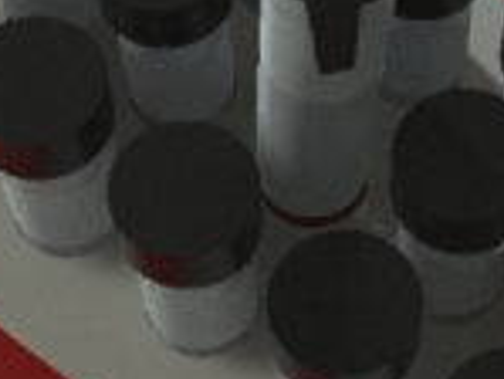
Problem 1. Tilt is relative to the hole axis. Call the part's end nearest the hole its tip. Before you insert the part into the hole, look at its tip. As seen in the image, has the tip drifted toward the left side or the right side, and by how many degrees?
The left side, 4 degrees
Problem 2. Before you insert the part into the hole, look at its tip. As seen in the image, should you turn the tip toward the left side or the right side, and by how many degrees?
The right side, 4 degrees
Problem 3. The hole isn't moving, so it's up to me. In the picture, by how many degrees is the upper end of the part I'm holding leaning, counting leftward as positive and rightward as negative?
-4°
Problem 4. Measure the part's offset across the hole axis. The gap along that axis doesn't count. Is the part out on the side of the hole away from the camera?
No
